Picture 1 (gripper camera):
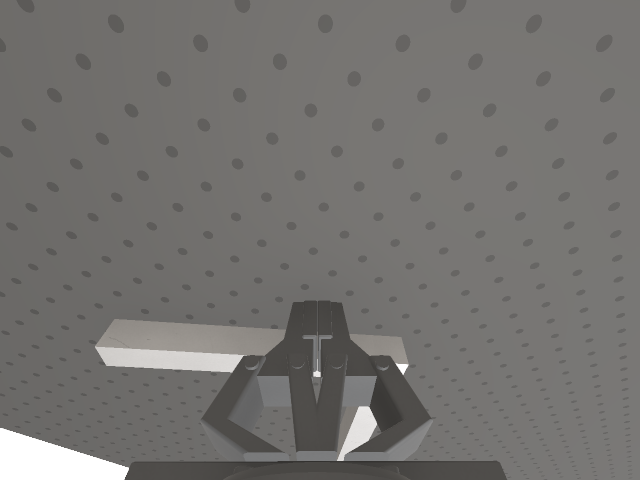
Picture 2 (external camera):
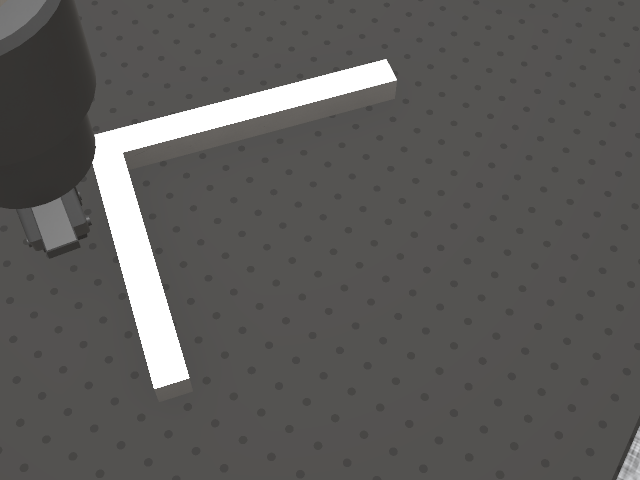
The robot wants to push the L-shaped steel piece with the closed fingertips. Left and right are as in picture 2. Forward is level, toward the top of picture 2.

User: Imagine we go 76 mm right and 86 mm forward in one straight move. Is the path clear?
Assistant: No.
